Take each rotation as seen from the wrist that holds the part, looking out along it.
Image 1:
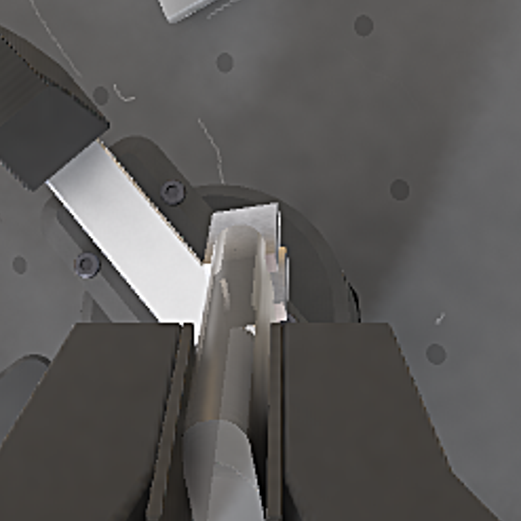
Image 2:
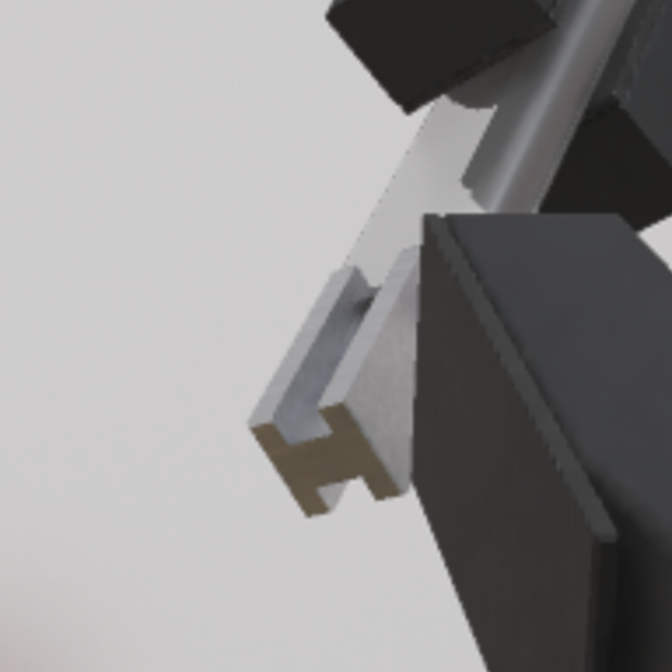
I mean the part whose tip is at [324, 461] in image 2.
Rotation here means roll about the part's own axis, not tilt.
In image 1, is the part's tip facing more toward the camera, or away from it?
away

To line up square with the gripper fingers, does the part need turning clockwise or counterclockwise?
clockwise

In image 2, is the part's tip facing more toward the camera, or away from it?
toward
